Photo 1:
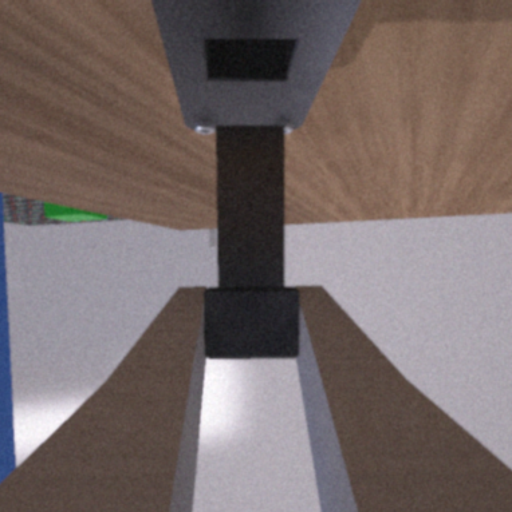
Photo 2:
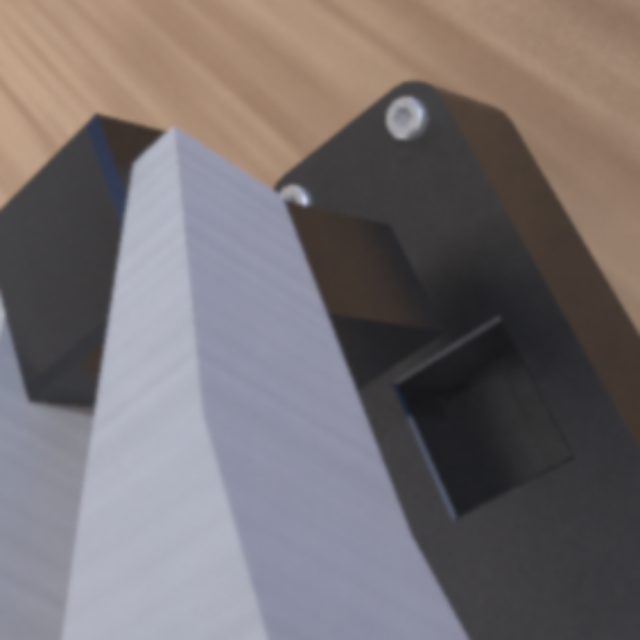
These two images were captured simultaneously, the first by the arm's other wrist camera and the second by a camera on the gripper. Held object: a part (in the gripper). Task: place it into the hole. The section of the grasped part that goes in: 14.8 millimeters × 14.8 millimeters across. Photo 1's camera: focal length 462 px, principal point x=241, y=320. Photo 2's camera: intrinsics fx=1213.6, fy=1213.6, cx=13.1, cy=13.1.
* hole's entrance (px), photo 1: x=248, y=62
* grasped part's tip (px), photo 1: x=249, y=135
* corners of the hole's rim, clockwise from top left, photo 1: x=203, y=39, x=297, y=40, x=285, y=80, x=207, y=80
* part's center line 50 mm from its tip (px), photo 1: x=250, y=349
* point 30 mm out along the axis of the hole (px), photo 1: x=249, y=214
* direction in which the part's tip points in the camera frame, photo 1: [-0.01, -1.00, -0.08]
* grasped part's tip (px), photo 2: x=372, y=308
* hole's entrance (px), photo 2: x=476, y=417
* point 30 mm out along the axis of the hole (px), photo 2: x=314, y=402
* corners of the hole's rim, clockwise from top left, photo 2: x=394, y=384, x=498, y=319, x=569, y=456, x=454, y=516
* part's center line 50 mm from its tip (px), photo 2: x=61, y=255
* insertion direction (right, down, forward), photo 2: [0.79, 0.24, 0.56]
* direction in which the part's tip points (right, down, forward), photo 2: [0.79, 0.24, 0.56]
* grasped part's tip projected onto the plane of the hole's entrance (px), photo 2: x=421, y=316
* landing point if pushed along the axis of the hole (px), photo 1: x=249, y=90
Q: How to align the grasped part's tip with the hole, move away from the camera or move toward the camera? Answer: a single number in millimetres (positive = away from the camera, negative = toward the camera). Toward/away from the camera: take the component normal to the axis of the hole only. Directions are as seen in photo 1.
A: -14
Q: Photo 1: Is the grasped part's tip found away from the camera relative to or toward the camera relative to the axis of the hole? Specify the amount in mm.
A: away, 14 mm
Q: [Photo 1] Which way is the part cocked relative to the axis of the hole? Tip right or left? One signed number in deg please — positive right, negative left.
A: 0
